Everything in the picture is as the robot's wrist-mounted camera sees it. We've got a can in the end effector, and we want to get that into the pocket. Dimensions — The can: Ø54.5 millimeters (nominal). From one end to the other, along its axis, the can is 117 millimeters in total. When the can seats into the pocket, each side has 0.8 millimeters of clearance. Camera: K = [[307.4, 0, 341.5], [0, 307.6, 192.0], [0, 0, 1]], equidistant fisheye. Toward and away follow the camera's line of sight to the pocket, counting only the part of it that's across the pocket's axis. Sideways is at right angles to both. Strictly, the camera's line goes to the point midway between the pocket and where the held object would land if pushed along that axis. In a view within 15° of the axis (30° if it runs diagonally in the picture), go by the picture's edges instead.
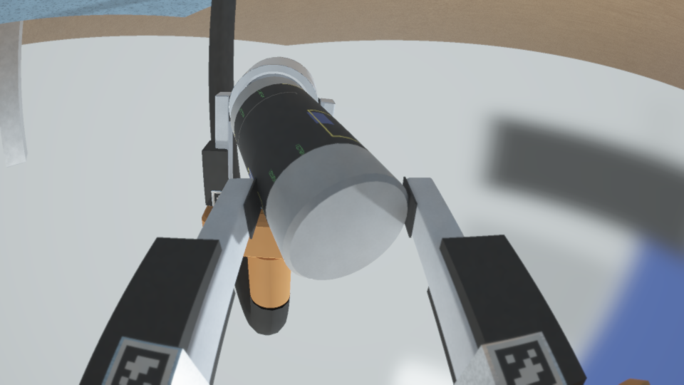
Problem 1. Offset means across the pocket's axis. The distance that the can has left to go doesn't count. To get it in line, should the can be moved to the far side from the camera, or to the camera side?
To the far side from the camera, 7 mm.
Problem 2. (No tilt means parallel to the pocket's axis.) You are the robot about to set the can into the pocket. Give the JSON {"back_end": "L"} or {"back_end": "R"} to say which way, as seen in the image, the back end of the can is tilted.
{"back_end": "R"}
